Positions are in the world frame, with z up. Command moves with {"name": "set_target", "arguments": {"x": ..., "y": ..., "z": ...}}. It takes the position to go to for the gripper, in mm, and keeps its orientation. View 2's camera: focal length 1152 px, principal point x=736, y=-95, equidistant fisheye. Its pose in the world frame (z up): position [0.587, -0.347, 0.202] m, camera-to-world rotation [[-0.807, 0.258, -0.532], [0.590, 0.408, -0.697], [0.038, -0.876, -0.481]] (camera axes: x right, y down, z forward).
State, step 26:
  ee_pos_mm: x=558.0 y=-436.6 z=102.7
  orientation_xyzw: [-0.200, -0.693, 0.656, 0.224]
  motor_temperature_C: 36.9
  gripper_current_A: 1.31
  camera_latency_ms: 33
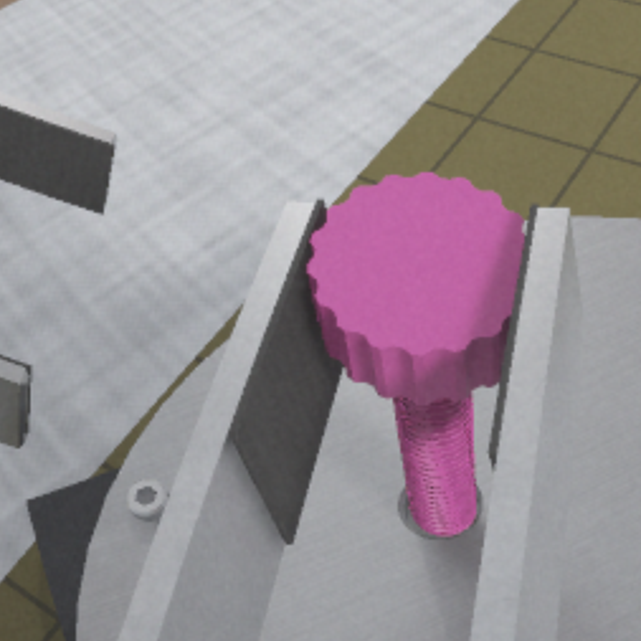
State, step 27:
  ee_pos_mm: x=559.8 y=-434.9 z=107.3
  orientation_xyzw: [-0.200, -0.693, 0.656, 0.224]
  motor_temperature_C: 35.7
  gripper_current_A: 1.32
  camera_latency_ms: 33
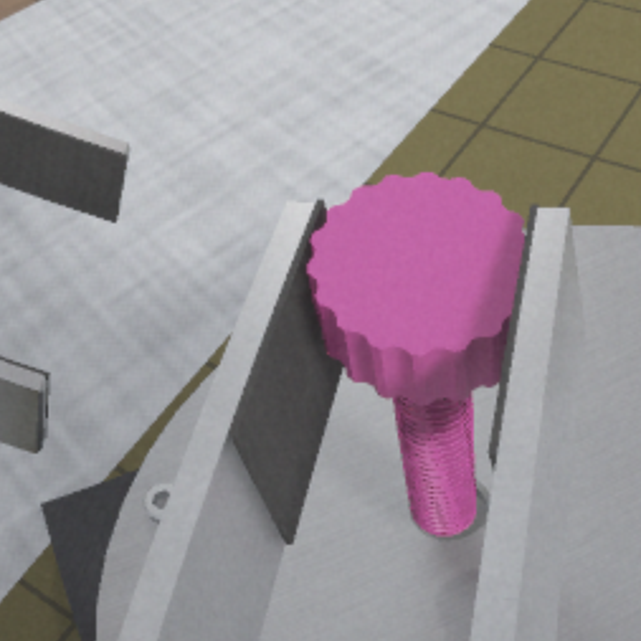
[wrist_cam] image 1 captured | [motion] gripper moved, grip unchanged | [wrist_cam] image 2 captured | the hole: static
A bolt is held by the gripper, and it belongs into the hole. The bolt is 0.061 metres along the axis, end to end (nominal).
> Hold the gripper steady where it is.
{"name": "set_target", "arguments": {"x": 559.8, "y": -434.9, "z": 107.3}}

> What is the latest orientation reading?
[-0.200, -0.693, 0.656, 0.224]
